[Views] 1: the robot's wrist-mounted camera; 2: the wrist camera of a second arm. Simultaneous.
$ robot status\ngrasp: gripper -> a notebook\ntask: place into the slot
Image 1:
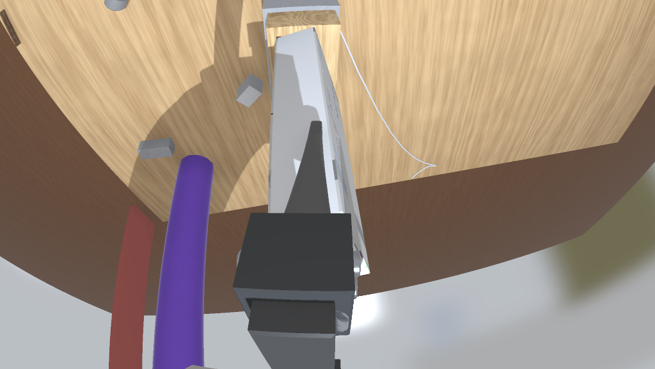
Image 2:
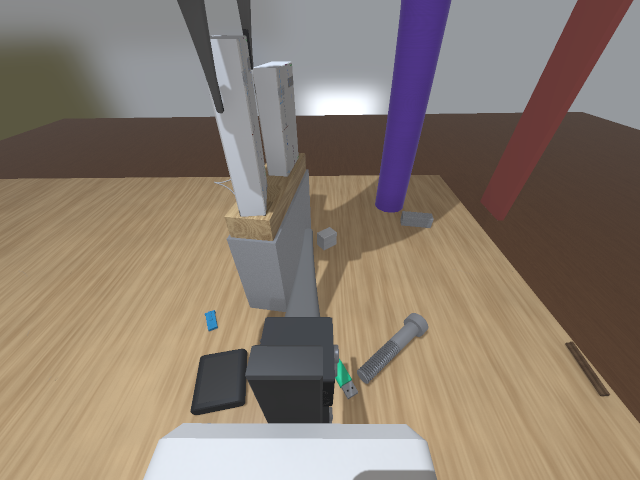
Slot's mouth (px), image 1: [298, 75]
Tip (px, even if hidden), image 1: [309, 71]
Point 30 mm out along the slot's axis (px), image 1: [300, 103]
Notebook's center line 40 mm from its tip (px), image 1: [313, 109]
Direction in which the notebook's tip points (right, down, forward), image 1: [-0.10, -0.81, 0.58]
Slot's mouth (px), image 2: [263, 198]
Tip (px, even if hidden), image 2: [255, 199]
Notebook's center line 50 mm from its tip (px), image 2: [245, 150]
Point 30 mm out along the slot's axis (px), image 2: [258, 171]
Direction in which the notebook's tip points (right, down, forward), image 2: [-0.01, 0.73, 0.68]
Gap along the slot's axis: 1.0 mm
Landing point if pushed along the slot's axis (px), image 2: [255, 200]
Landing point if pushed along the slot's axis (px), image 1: [309, 70]
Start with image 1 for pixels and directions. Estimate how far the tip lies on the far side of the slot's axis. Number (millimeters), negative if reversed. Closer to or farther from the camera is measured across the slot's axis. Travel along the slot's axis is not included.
-3.3
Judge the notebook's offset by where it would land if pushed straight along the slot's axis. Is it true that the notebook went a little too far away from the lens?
No
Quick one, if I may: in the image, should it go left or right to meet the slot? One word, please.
left
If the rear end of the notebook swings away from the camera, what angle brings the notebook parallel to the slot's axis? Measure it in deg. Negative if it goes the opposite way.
+1
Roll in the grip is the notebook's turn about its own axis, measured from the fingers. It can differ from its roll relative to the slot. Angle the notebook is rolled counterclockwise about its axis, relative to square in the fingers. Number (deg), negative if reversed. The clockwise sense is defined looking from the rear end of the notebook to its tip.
+16
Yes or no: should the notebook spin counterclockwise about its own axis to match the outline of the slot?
No
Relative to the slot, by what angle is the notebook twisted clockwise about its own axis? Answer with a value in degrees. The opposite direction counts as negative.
-17
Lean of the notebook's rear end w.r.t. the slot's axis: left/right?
Left
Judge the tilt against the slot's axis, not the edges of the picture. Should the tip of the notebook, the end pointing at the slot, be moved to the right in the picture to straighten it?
No
